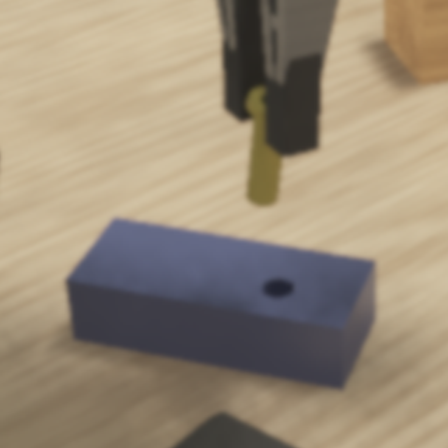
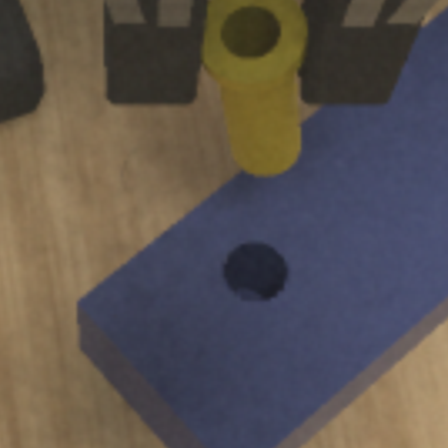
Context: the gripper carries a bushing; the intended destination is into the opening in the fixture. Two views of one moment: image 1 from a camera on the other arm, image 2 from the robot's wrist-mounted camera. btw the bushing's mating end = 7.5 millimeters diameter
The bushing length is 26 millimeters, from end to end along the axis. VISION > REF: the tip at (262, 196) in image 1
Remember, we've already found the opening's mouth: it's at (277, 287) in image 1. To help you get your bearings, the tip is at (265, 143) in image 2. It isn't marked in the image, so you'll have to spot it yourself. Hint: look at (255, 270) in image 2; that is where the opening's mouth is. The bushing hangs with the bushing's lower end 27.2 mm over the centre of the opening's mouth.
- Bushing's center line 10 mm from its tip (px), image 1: (265, 160)
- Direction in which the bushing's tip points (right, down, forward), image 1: [-0.13, 0.73, 0.67]
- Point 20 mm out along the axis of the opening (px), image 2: (272, 204)
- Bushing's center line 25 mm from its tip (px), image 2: (251, 36)
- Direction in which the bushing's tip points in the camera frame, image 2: [0.15, 0.36, 0.92]
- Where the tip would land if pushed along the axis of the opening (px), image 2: (244, 240)
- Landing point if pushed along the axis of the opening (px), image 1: (266, 295)
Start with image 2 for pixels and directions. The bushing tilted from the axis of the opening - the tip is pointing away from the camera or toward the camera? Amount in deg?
Away, 5°
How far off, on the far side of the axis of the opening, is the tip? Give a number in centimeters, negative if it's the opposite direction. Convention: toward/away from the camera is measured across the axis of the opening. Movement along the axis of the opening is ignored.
0.3
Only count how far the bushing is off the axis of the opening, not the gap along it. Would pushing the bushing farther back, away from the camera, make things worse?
Yes
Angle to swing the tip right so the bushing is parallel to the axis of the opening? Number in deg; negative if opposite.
-8
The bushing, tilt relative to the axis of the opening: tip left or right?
Right
